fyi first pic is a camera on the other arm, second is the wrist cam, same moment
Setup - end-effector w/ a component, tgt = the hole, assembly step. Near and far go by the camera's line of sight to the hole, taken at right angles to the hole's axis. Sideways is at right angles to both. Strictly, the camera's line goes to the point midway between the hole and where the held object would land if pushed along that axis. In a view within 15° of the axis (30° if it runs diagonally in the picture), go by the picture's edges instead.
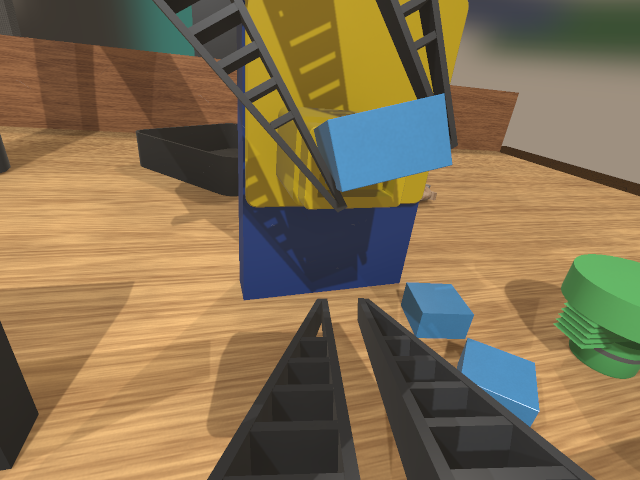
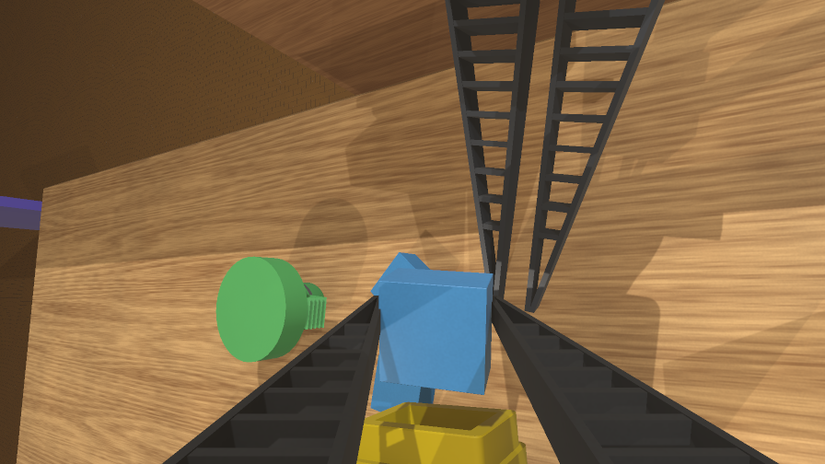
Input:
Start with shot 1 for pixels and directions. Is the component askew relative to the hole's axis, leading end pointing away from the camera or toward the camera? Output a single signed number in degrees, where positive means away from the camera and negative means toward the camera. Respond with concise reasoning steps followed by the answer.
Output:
Leading end at [362, 146]
20 mm back along its center line: [382, 144]
If it were straight, that would be at [394, 162]
The difference has a component of 17.7 px toward the camera
At about 3.26 px/mm, that's 17.7 / 3.26 = 5.4 mm
Its back end leans asin(5.4 / 20) = 16° that way, so its leading end points away from the camera
Final answer: +16
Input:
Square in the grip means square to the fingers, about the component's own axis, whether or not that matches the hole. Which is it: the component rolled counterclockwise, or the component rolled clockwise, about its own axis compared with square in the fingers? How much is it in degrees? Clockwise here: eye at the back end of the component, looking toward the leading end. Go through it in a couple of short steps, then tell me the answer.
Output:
Across its leading end, its midline runs from [357, 119] to [367, 172]
Square in the fingers, that would run from [350, 121] to [373, 170]
So it's rolled about 15° clockwise
Final answer: Clockwise, 15°
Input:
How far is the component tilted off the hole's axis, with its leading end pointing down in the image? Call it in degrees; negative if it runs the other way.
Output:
+7
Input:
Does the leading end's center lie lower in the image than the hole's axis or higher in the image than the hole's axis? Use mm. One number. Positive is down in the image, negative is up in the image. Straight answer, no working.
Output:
-7.3
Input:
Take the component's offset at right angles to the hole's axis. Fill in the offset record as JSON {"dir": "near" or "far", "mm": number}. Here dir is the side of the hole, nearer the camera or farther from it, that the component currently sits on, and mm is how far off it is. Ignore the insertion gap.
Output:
{"dir": "near", "mm": 12.0}
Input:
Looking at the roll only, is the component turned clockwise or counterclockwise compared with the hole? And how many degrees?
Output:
Counterclockwise, 15°
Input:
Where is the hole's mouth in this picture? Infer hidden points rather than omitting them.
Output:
[360, 171]
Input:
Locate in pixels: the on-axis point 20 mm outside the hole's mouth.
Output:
[385, 188]
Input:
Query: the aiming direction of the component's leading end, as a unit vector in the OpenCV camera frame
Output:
[-0.13, -0.24, 0.96]
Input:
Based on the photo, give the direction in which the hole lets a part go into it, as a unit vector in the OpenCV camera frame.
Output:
[-0.31, -0.45, 0.84]
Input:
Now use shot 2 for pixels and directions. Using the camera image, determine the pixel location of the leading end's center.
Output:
[437, 374]
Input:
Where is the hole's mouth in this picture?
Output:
[436, 416]
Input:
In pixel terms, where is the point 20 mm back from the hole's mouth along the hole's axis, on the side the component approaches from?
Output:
[432, 349]
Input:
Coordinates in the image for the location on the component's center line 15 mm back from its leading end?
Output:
[437, 322]
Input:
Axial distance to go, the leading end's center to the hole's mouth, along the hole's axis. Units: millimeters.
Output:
14.4 mm
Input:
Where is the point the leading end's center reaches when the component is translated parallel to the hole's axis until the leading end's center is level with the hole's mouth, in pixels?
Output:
[440, 429]
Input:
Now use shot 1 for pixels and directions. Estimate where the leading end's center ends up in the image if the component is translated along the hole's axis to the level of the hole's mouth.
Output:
[345, 137]
